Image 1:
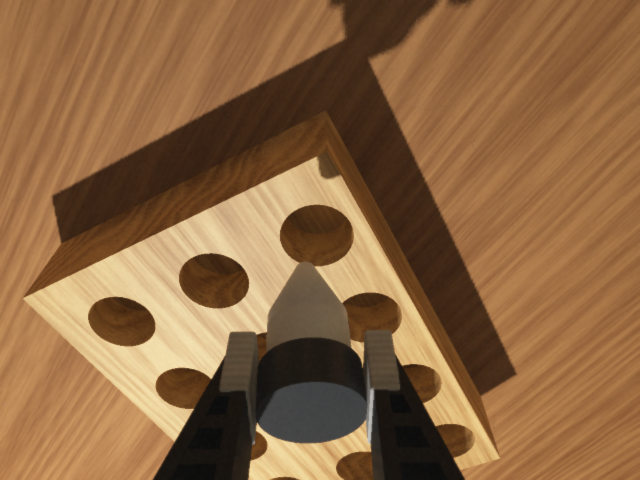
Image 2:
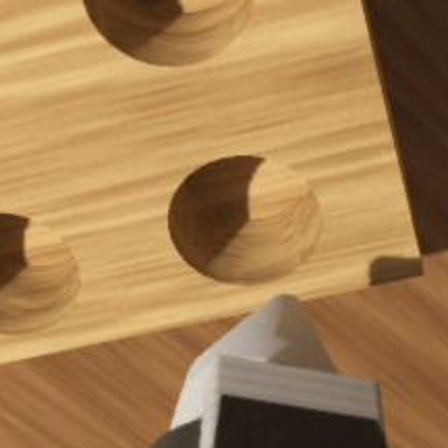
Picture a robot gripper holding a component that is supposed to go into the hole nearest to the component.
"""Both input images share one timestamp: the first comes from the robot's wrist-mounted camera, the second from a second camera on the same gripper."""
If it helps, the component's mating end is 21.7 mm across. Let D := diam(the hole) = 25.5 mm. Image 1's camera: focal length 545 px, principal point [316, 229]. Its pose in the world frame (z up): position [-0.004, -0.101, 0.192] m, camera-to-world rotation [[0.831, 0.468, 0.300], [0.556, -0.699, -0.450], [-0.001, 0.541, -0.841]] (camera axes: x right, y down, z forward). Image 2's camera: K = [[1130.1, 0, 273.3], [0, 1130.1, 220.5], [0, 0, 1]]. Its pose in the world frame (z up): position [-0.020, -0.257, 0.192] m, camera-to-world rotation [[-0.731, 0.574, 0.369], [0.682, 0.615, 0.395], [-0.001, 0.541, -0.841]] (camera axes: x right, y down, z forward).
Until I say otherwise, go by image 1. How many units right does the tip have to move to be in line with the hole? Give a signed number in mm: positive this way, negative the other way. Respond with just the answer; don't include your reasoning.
3.6

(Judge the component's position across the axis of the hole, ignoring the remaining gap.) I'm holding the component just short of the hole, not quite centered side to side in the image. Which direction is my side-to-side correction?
Rightward.

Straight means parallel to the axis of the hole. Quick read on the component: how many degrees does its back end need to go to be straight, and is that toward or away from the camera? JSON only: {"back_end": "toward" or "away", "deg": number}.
{"back_end": "toward", "deg": 7.5}

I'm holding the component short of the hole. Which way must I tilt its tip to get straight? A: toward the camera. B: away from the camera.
B

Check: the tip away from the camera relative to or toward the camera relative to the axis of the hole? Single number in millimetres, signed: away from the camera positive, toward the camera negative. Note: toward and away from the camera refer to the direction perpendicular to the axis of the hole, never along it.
-5.8

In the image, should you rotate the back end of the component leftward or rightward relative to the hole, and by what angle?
Leftward, 3.1°
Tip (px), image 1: [305, 268]
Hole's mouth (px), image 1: [316, 236]
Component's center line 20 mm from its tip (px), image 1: [307, 320]
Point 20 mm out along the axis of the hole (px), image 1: [316, 271]
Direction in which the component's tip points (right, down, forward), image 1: [-0.05, -0.65, 0.76]
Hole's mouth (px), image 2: [244, 223]
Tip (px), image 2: [285, 308]
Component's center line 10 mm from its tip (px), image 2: [276, 353]
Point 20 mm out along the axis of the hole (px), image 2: [242, 295]
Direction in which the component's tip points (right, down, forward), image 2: [0.14, -0.55, 0.82]
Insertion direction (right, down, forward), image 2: [0.00, -0.54, 0.84]
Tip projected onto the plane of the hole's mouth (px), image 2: [284, 212]
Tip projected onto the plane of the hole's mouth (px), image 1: [306, 222]

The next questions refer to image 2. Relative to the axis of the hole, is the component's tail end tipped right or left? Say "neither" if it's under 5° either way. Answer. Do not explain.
Left
